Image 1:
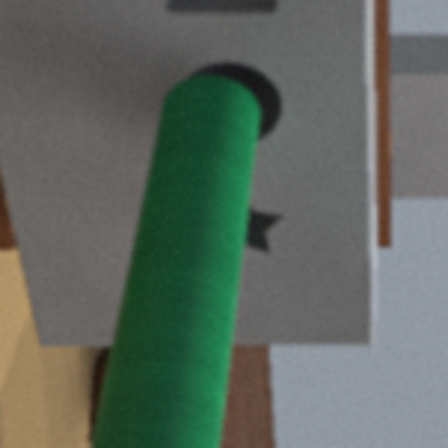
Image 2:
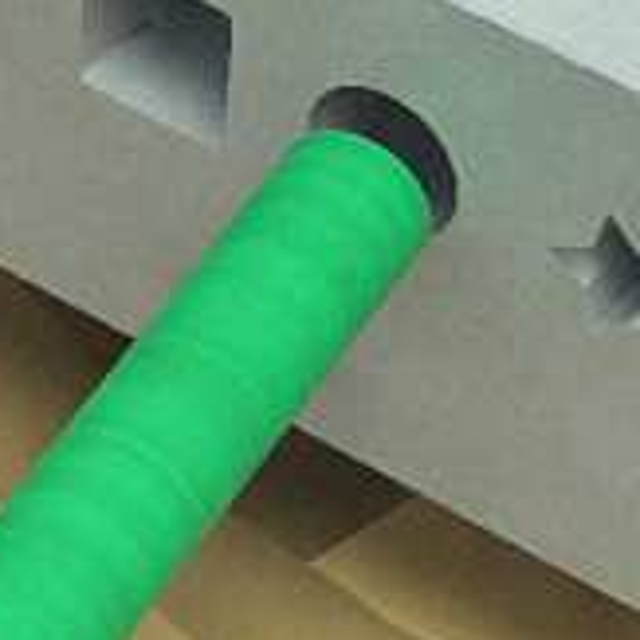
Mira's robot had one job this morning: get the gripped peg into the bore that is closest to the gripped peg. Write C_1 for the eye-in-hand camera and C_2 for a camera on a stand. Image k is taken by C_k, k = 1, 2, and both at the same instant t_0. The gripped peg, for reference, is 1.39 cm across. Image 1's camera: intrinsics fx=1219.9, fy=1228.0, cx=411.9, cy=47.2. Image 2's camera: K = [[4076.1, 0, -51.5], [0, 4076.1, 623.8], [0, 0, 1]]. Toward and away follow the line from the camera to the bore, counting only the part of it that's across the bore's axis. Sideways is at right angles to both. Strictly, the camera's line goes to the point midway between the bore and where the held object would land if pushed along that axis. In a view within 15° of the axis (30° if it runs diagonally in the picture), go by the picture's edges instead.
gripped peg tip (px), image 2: (355, 198)
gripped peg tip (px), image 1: (210, 112)
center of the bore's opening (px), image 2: (381, 163)
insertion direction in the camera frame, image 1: [-0.01, -0.55, 0.83]
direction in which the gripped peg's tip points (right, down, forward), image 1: [-0.01, -0.65, 0.76]
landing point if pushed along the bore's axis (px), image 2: (373, 182)
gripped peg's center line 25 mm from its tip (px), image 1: (188, 247)
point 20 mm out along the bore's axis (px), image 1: (213, 195)
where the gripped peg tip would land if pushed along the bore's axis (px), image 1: (213, 101)
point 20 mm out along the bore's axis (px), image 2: (243, 297)
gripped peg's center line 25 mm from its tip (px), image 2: (212, 383)

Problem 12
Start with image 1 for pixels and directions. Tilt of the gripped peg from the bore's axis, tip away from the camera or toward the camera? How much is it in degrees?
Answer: 7° toward

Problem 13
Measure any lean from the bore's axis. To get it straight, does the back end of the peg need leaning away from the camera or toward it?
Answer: Toward the camera
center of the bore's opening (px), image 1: (230, 105)

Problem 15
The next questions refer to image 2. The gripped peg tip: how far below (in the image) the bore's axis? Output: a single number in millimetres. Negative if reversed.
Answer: 0.6

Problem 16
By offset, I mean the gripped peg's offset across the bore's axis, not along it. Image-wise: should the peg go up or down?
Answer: Up
